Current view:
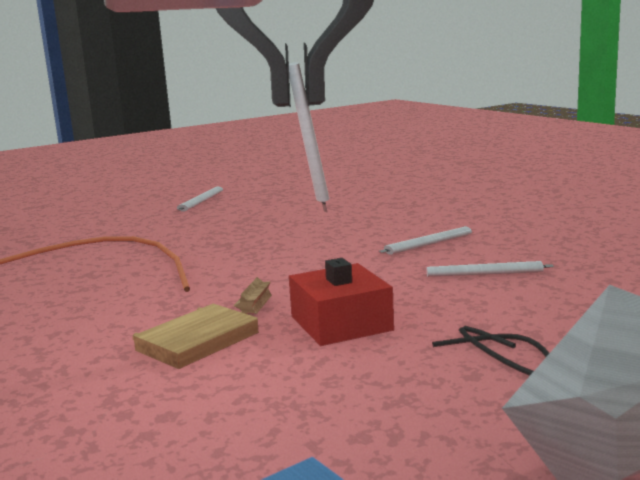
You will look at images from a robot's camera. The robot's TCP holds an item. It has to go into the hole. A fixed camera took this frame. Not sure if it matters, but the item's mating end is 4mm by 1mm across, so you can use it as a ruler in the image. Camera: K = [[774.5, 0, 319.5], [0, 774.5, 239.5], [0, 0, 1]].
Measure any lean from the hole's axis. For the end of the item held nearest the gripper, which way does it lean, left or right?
left
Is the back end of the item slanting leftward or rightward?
It slants leftward.
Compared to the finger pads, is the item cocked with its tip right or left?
right
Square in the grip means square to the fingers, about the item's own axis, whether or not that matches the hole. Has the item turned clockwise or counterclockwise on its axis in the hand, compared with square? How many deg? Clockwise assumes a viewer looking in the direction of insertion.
Hard to tell from this view: probably between 30.0° clockwise and 31.0° counterclockwise. A closer look or another angle would help.
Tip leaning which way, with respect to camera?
Away from the camera.
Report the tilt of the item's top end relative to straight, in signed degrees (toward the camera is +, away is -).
+3.7°
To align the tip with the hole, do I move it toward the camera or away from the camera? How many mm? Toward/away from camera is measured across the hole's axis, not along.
2.8 mm toward
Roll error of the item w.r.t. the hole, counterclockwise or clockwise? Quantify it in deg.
Can't tell exactly from this view: probably between 34.0° clockwise and 27.0° counterclockwise. I'd look again from closer, or from another side.
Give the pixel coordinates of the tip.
(325, 211)
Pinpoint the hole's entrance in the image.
(338, 262)
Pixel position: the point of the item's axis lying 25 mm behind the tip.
(315, 165)
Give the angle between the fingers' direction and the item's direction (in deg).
10.1
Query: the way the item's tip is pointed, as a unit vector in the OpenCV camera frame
[0.21, 0.92, 0.34]
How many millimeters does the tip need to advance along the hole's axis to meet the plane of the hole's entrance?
27.1 mm
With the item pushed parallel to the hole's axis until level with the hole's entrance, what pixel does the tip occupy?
(328, 261)
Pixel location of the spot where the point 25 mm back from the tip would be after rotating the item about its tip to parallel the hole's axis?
(322, 164)
